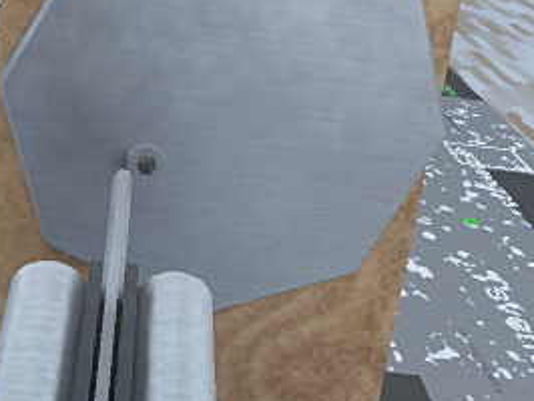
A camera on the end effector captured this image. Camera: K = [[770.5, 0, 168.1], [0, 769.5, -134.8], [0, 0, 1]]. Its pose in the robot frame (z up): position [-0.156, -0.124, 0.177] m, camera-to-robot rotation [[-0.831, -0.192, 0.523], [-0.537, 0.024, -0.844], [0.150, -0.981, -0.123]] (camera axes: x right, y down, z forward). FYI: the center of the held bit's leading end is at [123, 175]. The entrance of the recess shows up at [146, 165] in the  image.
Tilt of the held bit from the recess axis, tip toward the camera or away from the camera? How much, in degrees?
toward, 13°
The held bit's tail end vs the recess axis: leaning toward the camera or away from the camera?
away
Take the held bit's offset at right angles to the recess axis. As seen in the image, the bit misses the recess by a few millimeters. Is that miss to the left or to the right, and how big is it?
To the left, 4.8 mm
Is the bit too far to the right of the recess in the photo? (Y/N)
N
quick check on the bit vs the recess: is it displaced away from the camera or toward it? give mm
away from the camera, 0.9 mm
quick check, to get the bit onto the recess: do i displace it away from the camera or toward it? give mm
toward the camera, 0.9 mm
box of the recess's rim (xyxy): [135, 156, 156, 175]
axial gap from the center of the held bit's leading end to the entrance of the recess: 1.6 mm
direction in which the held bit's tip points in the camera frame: [0.02, -0.36, 0.93]
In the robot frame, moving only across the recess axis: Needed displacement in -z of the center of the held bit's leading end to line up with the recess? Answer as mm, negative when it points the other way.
-1.8
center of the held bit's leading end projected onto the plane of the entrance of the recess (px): [123, 171]
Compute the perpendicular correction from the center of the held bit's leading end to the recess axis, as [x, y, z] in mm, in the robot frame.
[-3.6, -2.7, 1.8]
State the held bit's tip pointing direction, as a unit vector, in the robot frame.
[0.54, -0.80, 0.24]
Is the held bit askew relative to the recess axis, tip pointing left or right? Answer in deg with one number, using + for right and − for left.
6
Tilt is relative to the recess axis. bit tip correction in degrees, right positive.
-6
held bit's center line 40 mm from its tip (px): [104, 364]
